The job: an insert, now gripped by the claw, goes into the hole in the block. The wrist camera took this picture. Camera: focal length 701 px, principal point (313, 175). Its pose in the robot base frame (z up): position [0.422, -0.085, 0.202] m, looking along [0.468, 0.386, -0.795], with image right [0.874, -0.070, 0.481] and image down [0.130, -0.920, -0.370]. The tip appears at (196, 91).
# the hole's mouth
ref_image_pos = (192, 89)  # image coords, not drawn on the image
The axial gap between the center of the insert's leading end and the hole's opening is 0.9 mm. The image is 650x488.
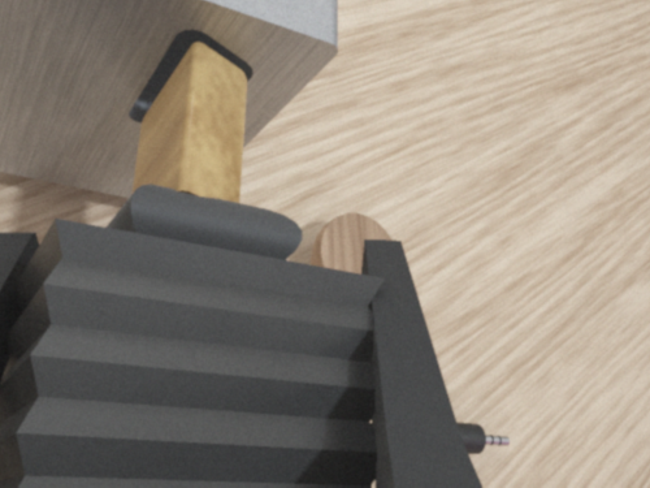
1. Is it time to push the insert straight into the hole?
Yes. It's lined up and straight, so slide it straight in.

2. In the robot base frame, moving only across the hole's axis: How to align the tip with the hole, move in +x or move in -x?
-x

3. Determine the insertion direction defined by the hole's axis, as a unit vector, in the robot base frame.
[0.09, 1.00, 0.00]

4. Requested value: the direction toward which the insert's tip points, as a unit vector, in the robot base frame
[0.09, 1.00, 0.00]

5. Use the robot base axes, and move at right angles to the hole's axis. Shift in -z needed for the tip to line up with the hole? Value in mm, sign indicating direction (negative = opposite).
1.0

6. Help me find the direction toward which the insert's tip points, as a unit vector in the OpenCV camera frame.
[0.01, -0.90, 0.43]

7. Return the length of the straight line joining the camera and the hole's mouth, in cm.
15.2 cm

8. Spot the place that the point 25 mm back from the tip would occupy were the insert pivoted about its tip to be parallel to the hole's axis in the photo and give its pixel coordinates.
(186, 200)

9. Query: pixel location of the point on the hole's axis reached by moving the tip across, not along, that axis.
(191, 92)

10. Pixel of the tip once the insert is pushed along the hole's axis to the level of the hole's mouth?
(197, 87)
